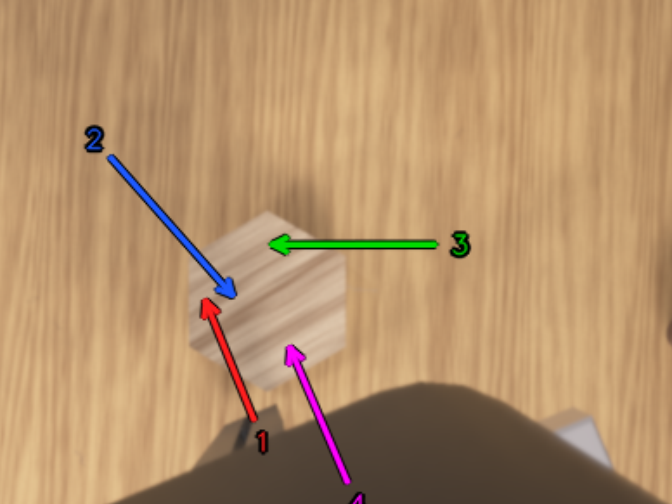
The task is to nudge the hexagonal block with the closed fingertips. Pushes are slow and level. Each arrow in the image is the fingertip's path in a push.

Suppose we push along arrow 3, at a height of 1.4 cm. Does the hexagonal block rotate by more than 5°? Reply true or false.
true
